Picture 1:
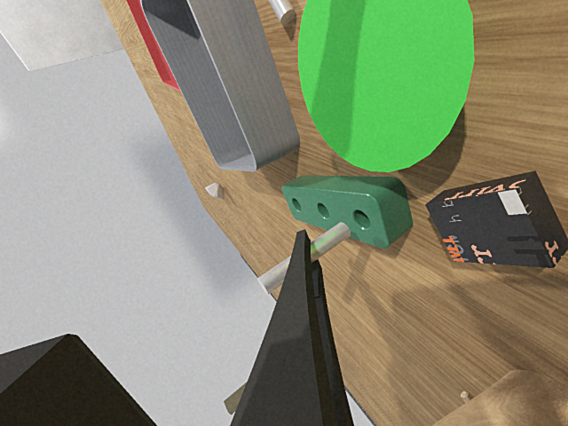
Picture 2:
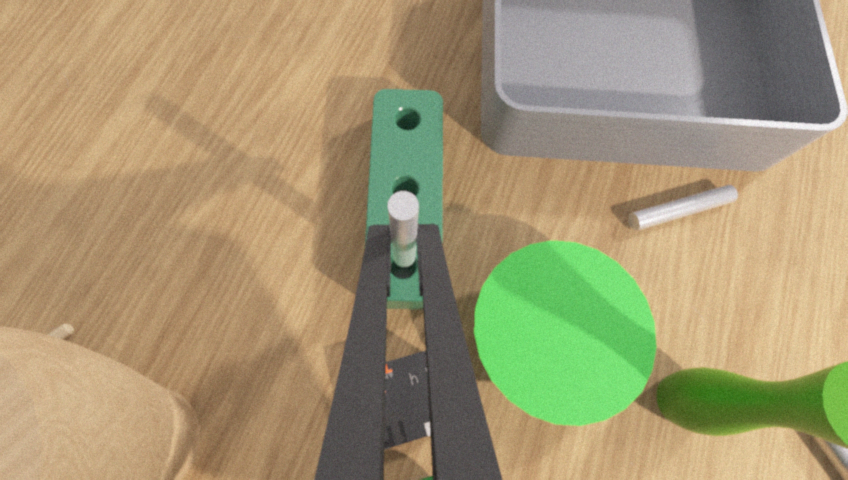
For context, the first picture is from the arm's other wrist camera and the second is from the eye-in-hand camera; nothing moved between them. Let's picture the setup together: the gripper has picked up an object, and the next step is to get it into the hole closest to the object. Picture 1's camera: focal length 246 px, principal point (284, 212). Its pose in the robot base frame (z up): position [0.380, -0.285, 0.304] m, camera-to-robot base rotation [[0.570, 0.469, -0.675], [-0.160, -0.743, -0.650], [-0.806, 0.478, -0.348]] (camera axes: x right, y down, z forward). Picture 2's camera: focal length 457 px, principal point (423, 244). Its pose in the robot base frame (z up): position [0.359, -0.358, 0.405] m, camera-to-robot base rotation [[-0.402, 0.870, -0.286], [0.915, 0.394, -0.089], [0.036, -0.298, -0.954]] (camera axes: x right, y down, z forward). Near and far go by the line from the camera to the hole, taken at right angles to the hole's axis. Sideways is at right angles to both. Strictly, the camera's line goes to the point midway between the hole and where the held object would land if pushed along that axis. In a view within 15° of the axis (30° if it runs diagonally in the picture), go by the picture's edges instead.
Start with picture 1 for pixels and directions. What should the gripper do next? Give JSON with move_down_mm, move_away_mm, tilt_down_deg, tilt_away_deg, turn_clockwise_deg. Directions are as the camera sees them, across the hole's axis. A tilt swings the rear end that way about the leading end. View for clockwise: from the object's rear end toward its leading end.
{"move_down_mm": 0.9, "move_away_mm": -0.2, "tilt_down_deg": 0, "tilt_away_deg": 0, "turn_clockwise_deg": 0}
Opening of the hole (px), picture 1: (361, 219)
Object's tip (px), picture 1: (344, 229)
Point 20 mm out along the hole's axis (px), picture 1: (333, 239)
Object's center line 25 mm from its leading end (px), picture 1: (306, 255)
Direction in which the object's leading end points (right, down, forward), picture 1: [0.81, -0.48, 0.35]
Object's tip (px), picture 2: (404, 255)
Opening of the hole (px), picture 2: (402, 265)
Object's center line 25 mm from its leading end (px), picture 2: (403, 234)
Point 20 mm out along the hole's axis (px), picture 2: (402, 251)
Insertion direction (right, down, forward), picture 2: [-0.04, 0.30, 0.95]
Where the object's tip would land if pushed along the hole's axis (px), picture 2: (404, 263)
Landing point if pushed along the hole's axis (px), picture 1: (360, 218)
